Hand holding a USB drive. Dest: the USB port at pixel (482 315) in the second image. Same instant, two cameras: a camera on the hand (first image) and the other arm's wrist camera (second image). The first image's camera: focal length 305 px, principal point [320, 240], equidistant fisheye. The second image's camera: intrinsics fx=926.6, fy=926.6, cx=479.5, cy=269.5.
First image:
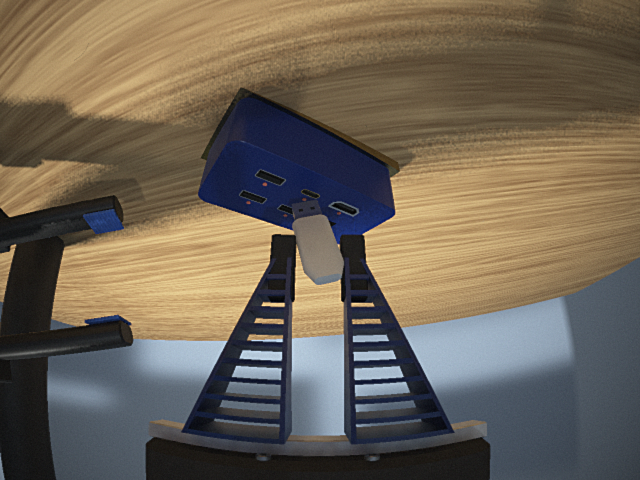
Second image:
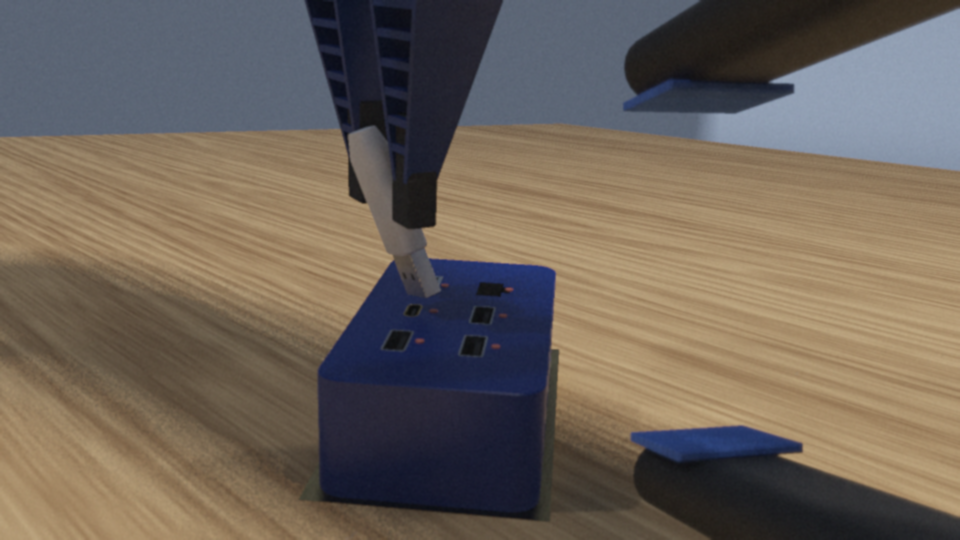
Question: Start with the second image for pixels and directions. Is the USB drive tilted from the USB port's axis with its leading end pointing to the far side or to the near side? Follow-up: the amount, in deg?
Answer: 4 deg to the near side
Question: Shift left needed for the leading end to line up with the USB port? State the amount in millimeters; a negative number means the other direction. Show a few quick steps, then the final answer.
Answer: Leading end at [424, 293], USB port at [482, 315]
Gap along the axis ≈ 5.2 mm
Pushed straight in, it lands at [423, 312]
Its miss has a component of 58.7 px left
Scale that way ≈ 3.93 px/mm
Offset = 58.7 / 3.93 = 14.9 mm
=> -14.9
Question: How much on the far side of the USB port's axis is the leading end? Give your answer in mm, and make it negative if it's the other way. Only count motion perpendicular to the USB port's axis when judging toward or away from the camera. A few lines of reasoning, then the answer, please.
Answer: The second image: leading end at [424, 293], USB port at [482, 315]
The first image: leading end at [304, 205], USB port at [290, 210]
Let g be the gap along the axis, d the offset away from the second image's camera, and s the offset to the right in the second image
s ≈ -14.9 mm
In the second image it looks 4.9 mm out along the axis: 0.94 g + 0.34 d + 0.01 s = 4.9
In the first image it looks 6.3 mm across the axis (right is positive): 0.92 d - 0.38 s = 6.3
Solving: g = 5.1 mm, d = 0.7 mm
=> 0.7
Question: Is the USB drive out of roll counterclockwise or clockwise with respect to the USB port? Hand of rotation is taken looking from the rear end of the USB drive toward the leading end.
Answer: Counterclockwise
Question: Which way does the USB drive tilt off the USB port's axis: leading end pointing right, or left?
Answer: Right
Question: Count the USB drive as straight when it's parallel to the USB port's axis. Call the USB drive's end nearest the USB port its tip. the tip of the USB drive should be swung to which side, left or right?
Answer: left
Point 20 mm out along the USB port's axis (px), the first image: [288, 246]
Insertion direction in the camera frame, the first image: [0.00, -0.89, 0.45]
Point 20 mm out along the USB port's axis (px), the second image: [485, 239]
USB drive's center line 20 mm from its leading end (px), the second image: [396, 220]
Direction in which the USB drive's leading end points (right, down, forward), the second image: [0.33, 0.91, 0.23]
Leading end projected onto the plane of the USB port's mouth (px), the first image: [304, 195]
